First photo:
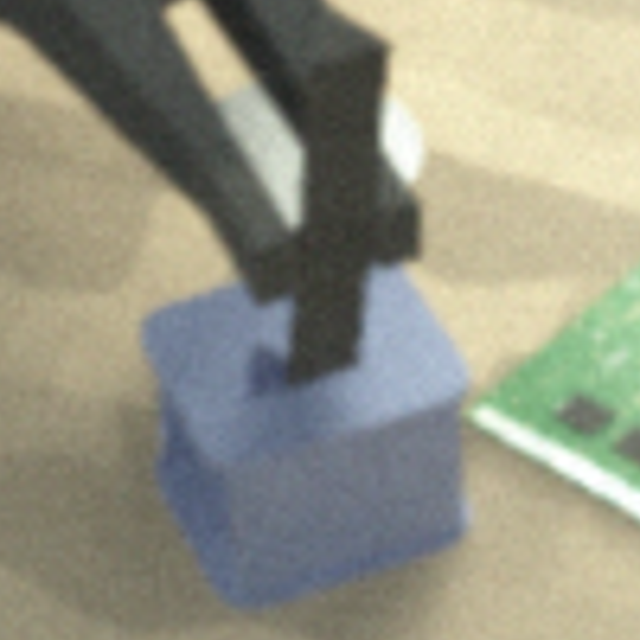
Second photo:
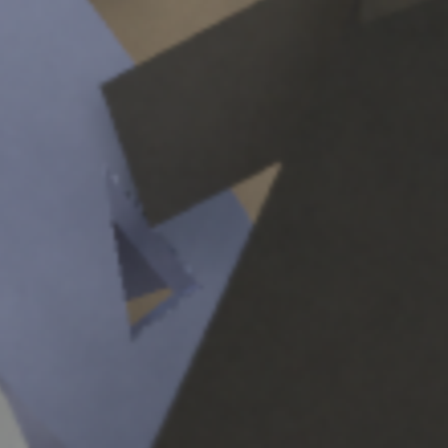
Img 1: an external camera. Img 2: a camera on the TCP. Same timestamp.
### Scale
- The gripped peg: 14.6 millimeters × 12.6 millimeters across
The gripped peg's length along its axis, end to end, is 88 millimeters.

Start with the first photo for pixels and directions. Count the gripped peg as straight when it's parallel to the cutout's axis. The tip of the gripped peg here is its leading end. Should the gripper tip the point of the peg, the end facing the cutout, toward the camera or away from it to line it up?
Toward the camera
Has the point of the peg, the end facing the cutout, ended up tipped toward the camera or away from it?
Away from it
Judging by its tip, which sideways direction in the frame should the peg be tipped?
Right
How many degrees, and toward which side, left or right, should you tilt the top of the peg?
4 degrees, left
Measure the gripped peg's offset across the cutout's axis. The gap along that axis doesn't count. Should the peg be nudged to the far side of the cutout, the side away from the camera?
Yes
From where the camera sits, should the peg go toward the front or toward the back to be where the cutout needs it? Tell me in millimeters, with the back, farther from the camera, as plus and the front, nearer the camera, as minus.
+1 mm
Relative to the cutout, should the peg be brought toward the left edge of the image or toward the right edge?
It should be brought toward the left edge.
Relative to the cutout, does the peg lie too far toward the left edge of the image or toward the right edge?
It lies too far toward the right edge.
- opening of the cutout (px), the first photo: (274, 372)
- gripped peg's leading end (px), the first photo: (314, 361)
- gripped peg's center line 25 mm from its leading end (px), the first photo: (320, 277)
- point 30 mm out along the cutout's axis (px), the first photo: (265, 248)
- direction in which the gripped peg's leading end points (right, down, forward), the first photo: [0.03, 0.55, 0.84]
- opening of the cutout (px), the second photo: (147, 261)
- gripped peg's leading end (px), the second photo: (146, 171)
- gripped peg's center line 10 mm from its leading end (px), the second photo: (245, 119)
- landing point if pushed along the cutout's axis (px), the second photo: (112, 182)
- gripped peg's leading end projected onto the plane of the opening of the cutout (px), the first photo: (314, 375)
